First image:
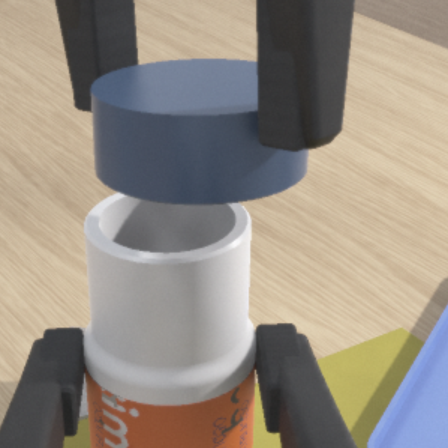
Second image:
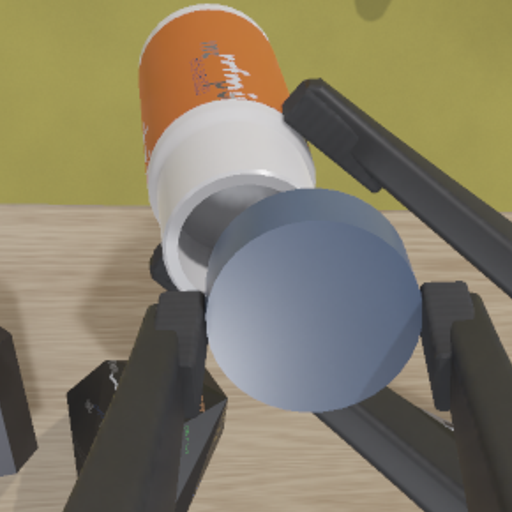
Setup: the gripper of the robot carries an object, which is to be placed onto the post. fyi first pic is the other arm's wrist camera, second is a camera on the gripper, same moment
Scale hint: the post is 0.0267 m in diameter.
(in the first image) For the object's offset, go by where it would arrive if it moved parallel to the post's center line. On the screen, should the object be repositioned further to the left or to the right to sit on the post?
It should be repositioned further to the left.
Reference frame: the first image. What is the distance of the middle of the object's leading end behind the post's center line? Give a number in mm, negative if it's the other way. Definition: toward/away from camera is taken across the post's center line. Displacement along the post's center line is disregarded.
-6.5
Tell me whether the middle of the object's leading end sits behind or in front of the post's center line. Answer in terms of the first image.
in front
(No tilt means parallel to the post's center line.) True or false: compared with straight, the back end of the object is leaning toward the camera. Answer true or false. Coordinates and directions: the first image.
false
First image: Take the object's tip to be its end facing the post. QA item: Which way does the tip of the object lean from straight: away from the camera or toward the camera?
The tip leans 6° toward the camera.
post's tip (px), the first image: [167, 219]
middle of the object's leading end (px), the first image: [200, 168]
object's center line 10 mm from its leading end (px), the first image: [200, 100]
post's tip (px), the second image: [245, 246]
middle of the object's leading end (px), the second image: [308, 282]
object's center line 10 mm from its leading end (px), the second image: [313, 313]
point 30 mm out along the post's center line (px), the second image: [268, 349]
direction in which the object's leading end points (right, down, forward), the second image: [-0.02, -0.46, 0.89]
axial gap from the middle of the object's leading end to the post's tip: 11.7 mm
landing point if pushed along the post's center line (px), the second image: [297, 246]
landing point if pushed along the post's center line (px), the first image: [200, 238]
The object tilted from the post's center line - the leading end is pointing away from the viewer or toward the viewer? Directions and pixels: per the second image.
away
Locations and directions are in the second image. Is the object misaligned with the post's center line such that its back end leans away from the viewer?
no
